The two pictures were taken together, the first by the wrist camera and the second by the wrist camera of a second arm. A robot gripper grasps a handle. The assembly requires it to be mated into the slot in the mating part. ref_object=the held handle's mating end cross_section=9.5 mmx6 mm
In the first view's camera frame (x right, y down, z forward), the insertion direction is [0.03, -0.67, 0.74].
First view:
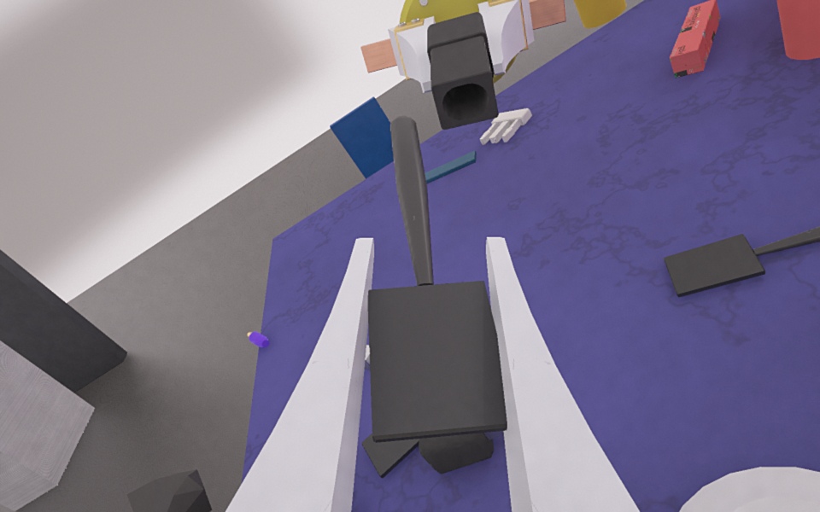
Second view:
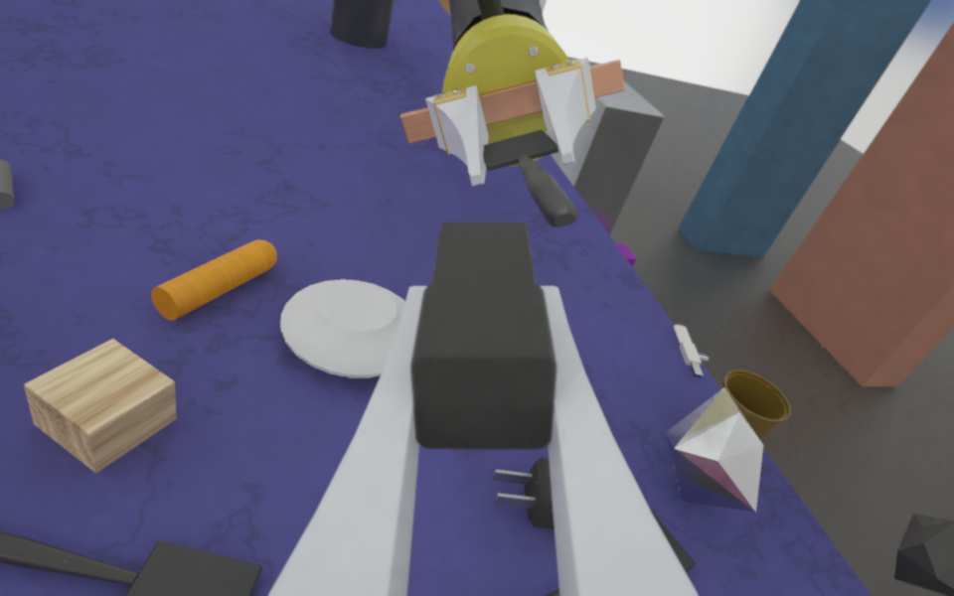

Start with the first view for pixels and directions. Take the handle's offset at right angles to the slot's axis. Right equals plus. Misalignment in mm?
-23.5 mm
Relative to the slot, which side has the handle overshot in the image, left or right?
Left
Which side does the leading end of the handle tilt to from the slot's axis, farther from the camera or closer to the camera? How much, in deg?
closer, 4°
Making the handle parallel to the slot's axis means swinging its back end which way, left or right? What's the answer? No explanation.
left
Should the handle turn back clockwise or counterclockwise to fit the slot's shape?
counterclockwise
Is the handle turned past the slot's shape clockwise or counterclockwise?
clockwise
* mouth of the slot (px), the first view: [465, 102]
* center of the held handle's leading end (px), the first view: [402, 120]
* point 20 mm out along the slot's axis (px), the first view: [468, 128]
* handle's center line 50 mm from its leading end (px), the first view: [415, 209]
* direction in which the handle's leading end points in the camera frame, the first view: [-0.08, -0.72, 0.69]
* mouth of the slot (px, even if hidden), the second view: [483, 254]
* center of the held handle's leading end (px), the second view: [564, 219]
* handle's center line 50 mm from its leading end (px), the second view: [535, 177]
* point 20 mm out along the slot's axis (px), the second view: [483, 224]
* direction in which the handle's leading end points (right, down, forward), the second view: [0.08, 0.42, -0.90]
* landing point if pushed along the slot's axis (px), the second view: [570, 237]
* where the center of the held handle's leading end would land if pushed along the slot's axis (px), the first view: [403, 104]
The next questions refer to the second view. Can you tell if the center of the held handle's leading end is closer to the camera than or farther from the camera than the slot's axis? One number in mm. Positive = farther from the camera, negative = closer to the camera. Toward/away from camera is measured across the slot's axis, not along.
-1.1
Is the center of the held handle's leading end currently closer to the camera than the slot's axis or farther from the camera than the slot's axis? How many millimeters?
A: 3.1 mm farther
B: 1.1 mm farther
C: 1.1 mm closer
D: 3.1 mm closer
C
